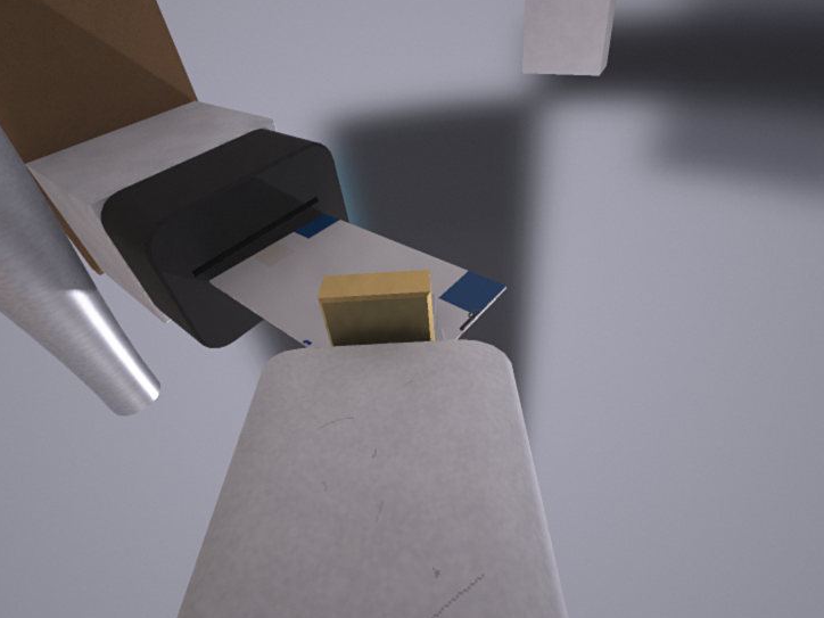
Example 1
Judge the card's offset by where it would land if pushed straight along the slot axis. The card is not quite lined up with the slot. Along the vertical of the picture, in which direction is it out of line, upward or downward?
Downward
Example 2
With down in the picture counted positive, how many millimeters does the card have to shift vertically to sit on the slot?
-2.2 mm
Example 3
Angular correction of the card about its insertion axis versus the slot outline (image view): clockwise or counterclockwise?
counterclockwise
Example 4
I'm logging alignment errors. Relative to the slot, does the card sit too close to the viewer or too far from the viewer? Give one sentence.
It sits too far from the viewer.
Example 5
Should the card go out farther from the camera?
No
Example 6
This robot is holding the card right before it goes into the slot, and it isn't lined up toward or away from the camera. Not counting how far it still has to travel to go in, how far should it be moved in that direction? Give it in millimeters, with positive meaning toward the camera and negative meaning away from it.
+6.7 mm
